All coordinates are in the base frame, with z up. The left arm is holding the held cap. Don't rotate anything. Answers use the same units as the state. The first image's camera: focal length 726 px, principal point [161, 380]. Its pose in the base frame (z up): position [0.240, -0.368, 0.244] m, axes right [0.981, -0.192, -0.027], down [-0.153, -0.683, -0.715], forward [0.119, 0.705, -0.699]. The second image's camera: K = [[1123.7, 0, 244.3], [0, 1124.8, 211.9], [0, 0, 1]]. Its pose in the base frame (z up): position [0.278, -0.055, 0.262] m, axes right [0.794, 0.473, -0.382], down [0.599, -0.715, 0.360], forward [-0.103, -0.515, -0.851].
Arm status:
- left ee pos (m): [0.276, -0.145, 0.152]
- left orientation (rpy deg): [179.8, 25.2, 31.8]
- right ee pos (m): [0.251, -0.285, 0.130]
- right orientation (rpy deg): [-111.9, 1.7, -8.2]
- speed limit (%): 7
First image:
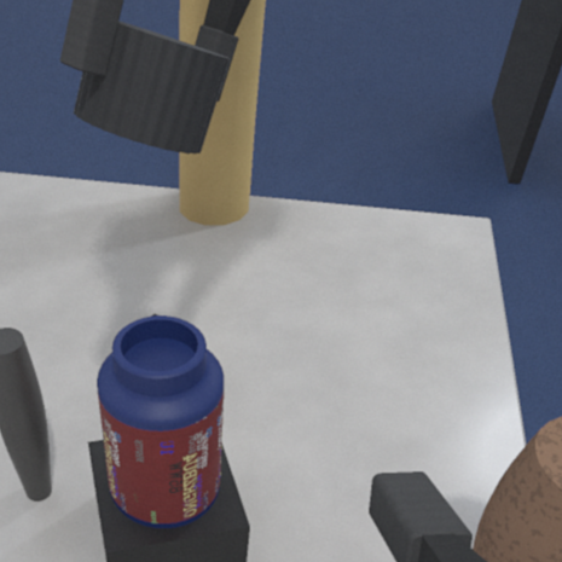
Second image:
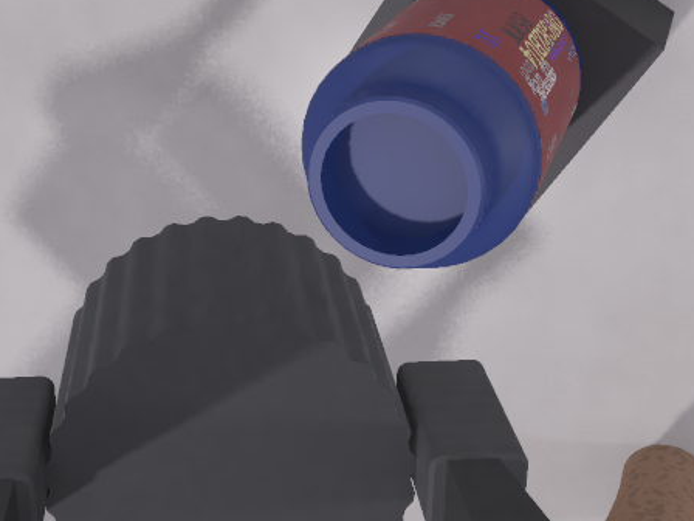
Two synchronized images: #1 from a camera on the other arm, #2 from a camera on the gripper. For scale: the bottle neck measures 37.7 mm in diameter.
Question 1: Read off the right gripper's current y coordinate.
-0.285 m
